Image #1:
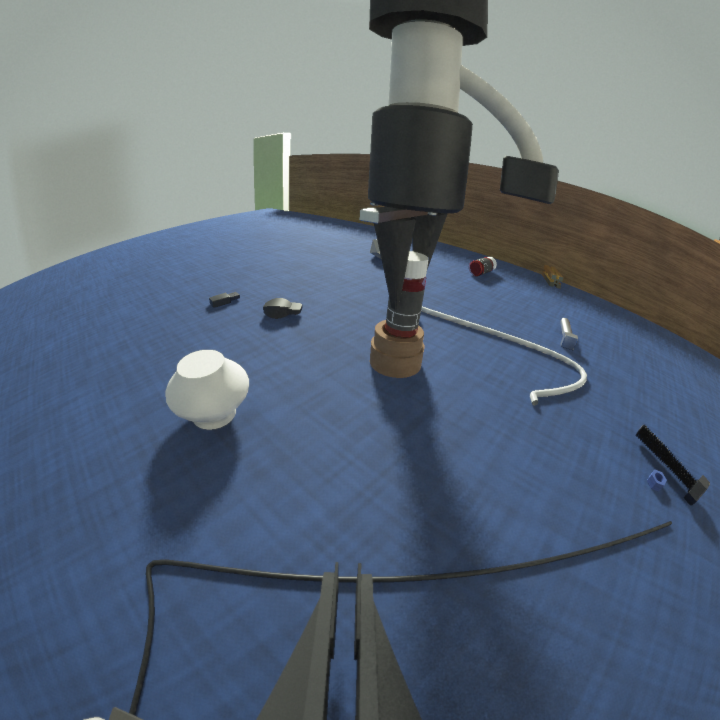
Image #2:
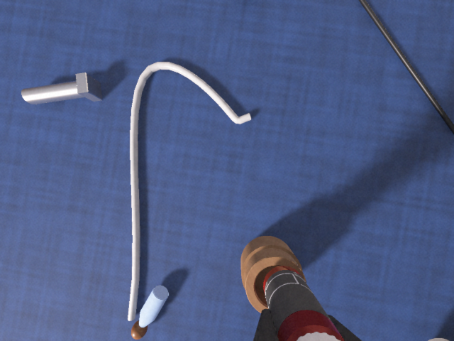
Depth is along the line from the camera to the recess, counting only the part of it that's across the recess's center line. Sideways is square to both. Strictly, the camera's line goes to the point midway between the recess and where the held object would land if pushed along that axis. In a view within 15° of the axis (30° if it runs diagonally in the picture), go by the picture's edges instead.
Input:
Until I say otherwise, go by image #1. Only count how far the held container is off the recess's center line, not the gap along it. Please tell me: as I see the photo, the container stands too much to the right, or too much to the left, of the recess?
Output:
Too much to the right
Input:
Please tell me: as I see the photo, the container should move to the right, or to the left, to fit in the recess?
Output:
To the left
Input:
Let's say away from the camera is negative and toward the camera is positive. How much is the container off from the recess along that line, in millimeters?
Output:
+4.5 mm
